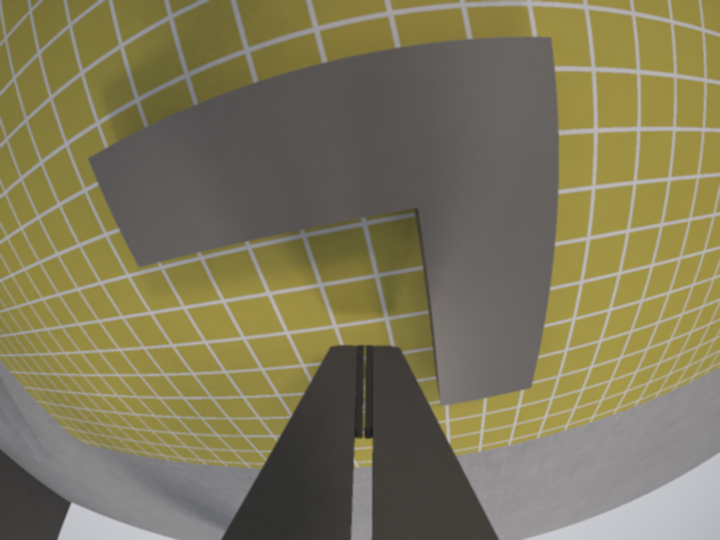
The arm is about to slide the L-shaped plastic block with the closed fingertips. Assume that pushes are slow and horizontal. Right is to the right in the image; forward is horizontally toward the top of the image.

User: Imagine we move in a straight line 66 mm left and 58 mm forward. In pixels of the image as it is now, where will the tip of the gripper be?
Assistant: (71, 141)

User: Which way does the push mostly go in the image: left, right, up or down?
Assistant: left

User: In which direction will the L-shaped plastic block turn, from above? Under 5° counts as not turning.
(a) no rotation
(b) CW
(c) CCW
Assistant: b

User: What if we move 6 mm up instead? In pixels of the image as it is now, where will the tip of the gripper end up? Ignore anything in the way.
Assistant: (364, 370)
